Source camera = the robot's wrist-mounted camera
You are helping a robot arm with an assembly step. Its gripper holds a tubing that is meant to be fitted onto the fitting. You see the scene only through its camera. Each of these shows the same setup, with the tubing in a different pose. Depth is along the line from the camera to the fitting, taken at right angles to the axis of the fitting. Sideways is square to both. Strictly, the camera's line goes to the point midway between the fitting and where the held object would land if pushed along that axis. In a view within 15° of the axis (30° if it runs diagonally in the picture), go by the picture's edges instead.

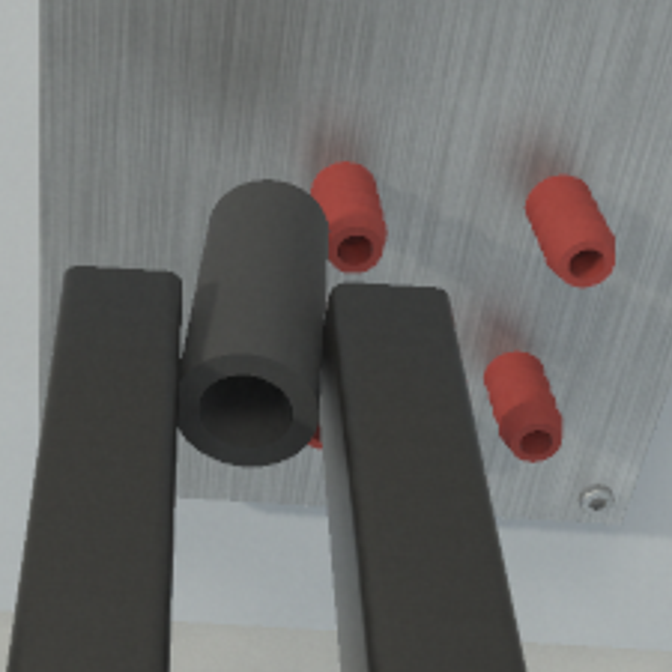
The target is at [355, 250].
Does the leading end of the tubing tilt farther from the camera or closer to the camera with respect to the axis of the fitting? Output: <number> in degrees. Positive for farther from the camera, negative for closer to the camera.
-1
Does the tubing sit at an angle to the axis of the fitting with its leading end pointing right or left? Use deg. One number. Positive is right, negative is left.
6
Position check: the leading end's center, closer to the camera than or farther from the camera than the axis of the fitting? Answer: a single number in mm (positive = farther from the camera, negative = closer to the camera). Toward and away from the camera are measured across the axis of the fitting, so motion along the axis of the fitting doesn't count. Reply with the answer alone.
-7.5

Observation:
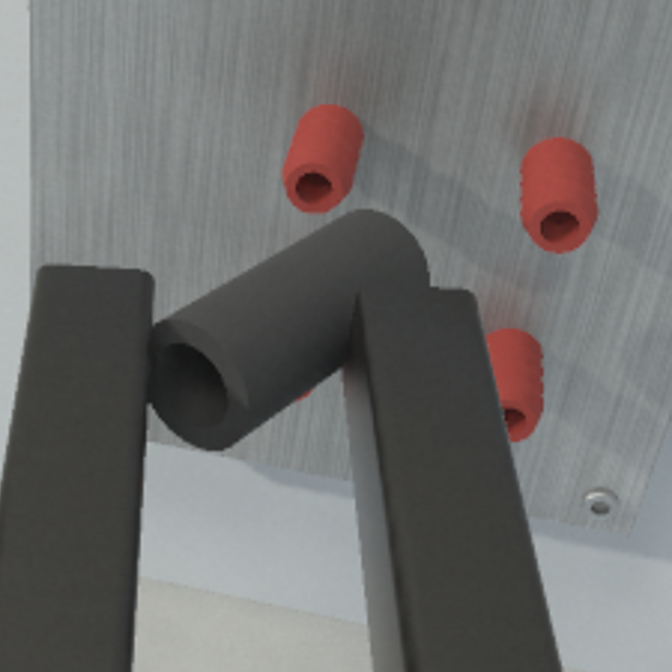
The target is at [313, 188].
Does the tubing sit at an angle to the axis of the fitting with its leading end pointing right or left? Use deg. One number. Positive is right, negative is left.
28
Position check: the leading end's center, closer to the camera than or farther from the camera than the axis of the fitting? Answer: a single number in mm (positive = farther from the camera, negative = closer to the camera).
3.8

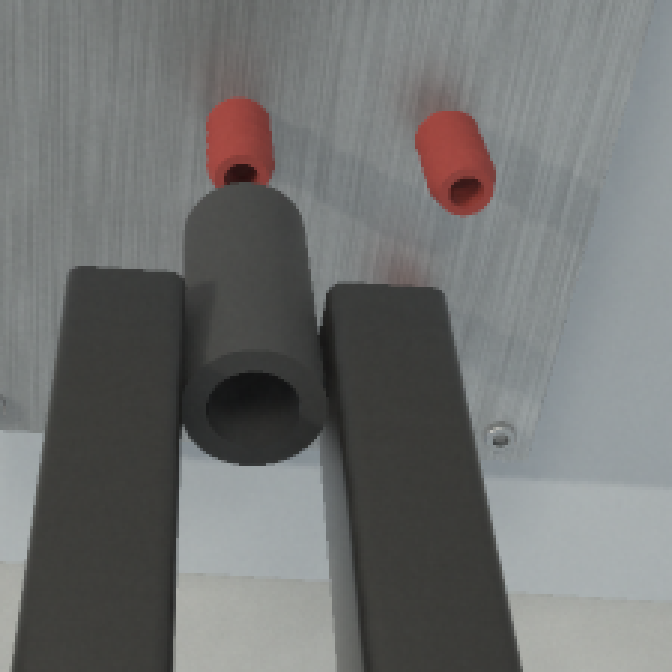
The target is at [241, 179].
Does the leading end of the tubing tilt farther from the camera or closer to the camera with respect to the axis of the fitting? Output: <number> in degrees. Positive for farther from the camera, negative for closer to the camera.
0
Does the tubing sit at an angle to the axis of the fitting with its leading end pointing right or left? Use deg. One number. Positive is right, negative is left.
0
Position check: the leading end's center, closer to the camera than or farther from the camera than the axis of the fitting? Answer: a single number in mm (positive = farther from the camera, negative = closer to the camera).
0.0

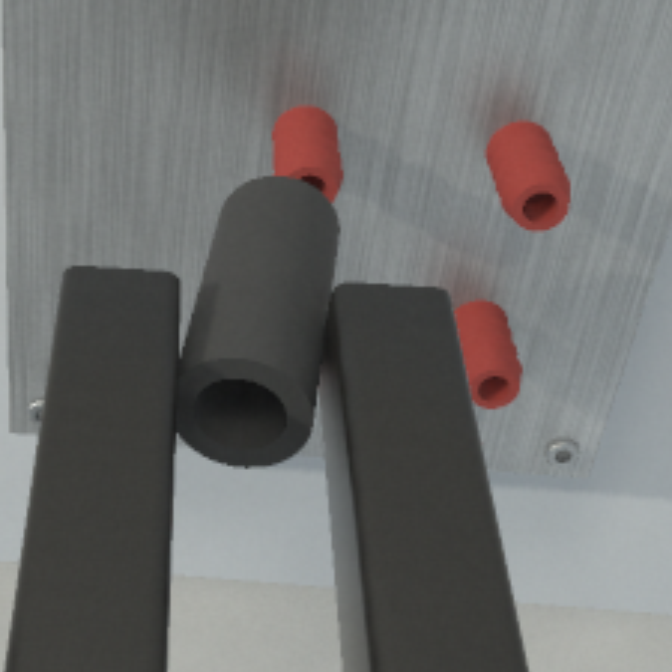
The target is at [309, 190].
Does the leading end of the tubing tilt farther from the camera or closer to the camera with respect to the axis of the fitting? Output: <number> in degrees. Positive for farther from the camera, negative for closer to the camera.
-2
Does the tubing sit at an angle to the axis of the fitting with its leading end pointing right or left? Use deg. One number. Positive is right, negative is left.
8
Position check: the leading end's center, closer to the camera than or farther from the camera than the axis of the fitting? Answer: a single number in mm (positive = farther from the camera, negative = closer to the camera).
-1.4

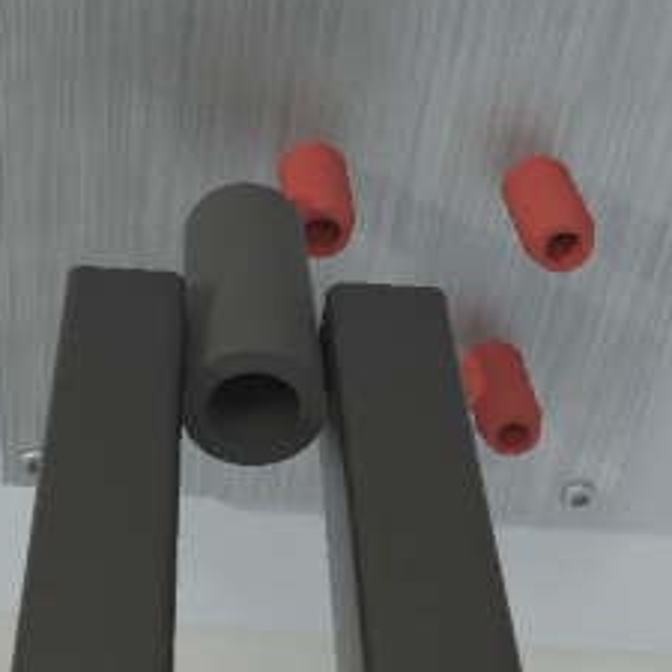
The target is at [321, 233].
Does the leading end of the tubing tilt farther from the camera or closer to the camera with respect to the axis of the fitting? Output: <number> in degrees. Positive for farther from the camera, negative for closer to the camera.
0
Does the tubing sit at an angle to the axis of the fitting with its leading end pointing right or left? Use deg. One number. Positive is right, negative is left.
0

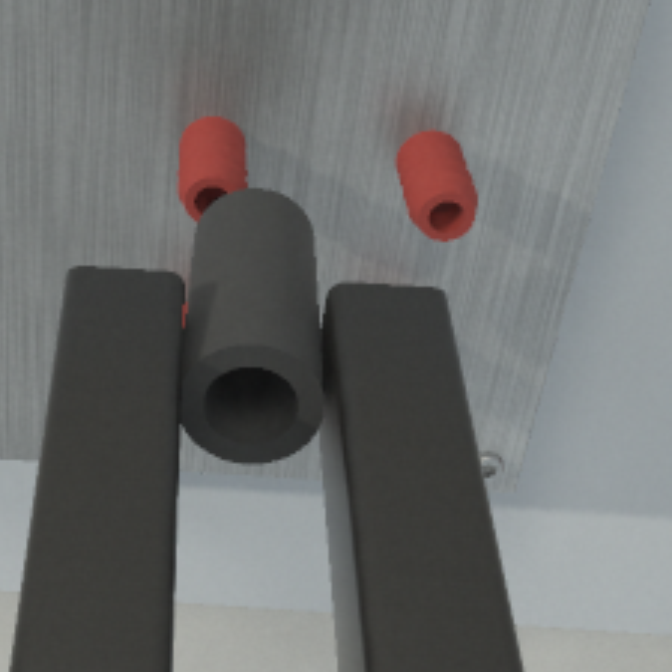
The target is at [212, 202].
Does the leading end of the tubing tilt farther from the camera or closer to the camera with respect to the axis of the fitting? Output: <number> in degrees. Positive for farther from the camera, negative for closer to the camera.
2
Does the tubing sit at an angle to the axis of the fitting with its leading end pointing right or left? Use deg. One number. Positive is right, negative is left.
2
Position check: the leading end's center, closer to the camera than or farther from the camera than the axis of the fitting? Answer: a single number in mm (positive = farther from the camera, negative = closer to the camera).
1.7

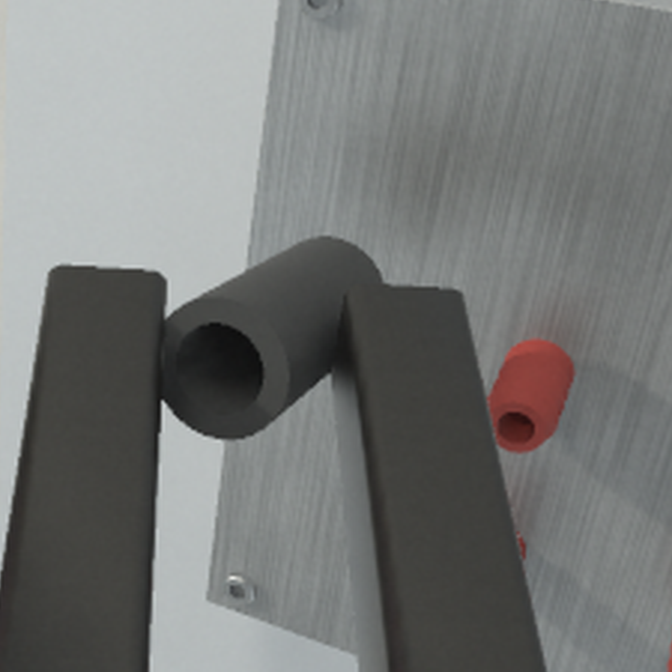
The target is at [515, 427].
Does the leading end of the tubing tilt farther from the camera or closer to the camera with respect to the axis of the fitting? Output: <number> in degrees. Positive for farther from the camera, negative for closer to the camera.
10
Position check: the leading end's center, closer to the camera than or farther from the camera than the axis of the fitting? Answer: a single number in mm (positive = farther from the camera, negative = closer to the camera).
-4.8

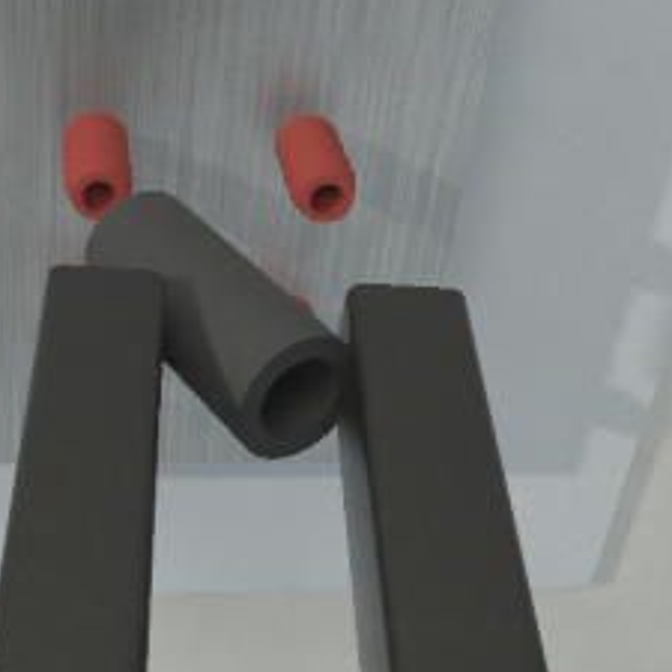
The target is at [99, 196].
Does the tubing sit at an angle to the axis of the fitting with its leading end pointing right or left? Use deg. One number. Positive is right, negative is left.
-25
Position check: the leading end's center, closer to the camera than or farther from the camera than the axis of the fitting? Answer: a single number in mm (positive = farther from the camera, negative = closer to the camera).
0.3
